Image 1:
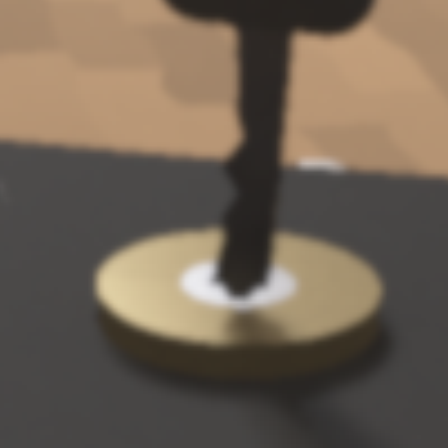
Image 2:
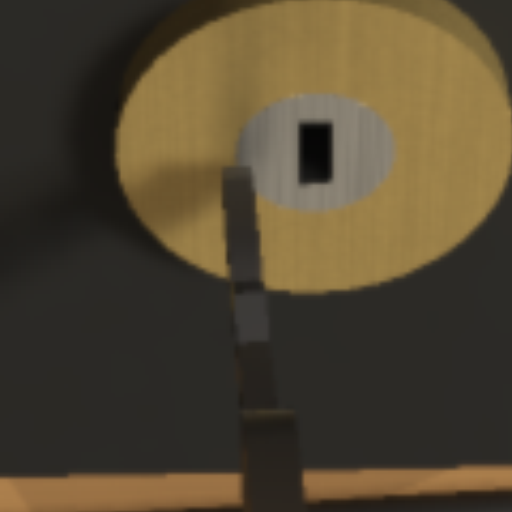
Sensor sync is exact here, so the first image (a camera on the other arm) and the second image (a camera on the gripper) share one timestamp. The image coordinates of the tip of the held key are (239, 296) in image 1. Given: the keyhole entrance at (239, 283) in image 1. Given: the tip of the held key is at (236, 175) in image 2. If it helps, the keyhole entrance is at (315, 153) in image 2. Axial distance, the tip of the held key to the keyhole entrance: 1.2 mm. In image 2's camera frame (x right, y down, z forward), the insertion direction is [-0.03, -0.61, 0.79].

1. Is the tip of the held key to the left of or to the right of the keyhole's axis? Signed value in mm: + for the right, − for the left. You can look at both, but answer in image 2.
-6
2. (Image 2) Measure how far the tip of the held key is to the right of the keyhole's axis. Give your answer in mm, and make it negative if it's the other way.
-6
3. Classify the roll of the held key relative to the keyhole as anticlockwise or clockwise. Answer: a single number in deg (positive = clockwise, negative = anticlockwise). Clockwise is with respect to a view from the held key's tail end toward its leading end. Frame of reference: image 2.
0
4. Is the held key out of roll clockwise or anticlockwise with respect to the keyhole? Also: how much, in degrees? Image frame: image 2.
0 deg
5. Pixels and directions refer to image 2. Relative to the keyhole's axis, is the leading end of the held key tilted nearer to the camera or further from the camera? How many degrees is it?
nearer, 3 deg
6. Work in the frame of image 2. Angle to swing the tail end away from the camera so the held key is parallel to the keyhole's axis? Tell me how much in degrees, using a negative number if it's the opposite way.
-3
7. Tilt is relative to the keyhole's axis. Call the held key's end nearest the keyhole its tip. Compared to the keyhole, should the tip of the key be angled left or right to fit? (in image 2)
Right.
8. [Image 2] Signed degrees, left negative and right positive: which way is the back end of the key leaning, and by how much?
+3°
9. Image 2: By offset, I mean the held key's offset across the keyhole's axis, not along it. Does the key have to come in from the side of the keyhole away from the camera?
Yes
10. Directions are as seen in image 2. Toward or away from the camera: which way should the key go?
Toward the camera
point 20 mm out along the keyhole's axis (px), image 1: (244, 106)
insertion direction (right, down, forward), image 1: [-0.03, 0.98, 0.22]
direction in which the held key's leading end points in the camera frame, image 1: [-0.08, 0.98, 0.16]
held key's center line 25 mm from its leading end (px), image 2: (262, 440)
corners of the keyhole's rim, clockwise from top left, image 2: (299, 122), (332, 121), (331, 183), (298, 184)
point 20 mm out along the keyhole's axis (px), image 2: (326, 349)
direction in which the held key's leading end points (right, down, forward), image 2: [-0.09, -0.65, 0.76]
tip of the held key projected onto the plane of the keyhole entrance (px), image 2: (235, 164)
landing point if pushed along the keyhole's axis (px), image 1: (239, 306)
